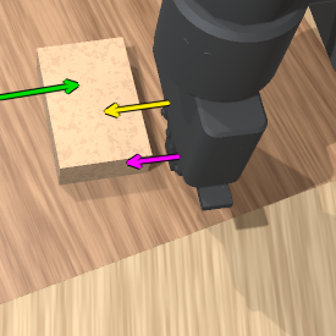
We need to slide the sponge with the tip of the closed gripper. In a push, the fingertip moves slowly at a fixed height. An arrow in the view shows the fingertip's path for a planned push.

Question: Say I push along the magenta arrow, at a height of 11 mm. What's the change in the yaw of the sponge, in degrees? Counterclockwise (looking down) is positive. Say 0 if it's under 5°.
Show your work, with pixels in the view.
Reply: The push goes from [178, 156] to [129, 162].
In the view, it goes mostly left.
The center of mass is at [91, 109].
The push's line passes below the center of mass.
Pushing left, below the center of mass, turns it clockwise.
Answer: -15
